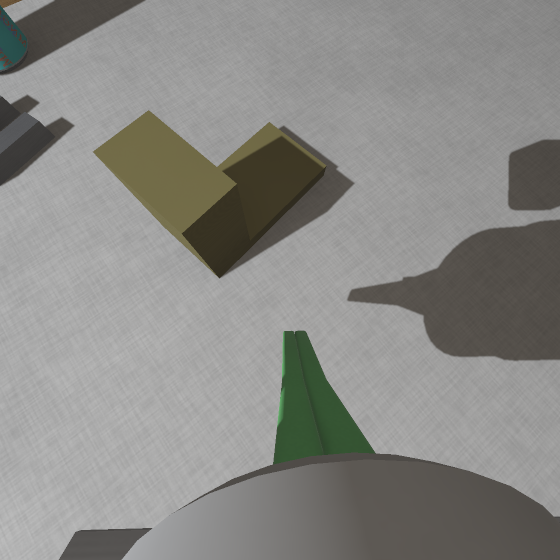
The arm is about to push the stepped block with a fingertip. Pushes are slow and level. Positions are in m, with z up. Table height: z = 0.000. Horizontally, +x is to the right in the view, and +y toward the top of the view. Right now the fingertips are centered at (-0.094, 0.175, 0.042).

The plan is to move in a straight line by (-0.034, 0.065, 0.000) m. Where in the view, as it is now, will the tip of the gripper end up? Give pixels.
(231, 214)

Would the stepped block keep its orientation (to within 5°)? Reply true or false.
true

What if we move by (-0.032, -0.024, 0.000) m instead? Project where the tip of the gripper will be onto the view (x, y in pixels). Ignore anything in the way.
(225, 389)

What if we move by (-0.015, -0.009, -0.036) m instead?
(264, 352)

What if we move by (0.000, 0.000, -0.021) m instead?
(291, 336)

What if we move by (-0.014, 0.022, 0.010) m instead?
(265, 286)

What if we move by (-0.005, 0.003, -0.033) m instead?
(281, 332)

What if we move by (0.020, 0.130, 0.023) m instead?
(332, 79)

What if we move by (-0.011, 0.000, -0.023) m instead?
(271, 336)
